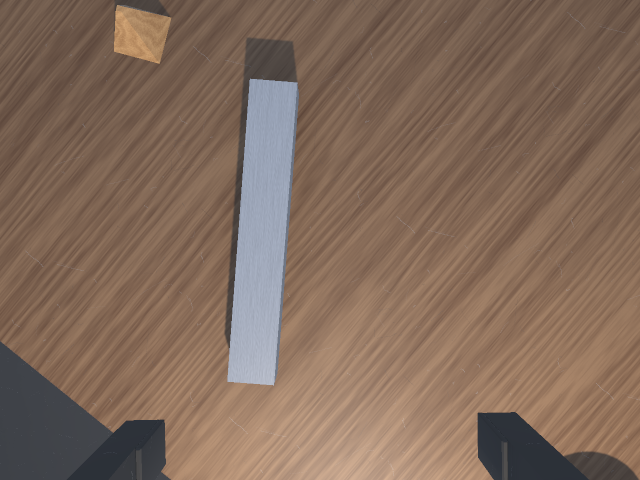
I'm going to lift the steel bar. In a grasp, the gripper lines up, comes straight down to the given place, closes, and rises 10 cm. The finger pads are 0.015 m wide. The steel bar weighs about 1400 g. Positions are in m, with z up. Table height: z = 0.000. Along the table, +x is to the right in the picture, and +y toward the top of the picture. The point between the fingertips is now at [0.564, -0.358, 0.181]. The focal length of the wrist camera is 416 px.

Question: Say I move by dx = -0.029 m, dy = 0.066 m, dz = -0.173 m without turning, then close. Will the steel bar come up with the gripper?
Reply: Yes.

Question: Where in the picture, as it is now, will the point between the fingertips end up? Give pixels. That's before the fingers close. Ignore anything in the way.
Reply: [279, 230]

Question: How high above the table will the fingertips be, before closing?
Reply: 0.008 m

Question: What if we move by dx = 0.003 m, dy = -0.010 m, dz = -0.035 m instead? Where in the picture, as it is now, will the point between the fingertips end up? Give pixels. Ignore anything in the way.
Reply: [327, 418]
